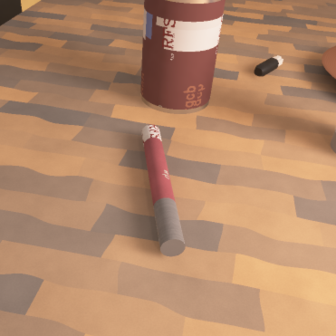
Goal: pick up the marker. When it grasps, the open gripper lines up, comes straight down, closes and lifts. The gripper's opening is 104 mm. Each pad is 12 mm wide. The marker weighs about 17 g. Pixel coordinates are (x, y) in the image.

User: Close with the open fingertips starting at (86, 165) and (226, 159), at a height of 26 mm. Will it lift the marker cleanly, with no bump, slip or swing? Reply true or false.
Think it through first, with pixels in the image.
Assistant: Way in: clear.
Between the pads: nothing. They close 10 mm short of it.
Answer: false
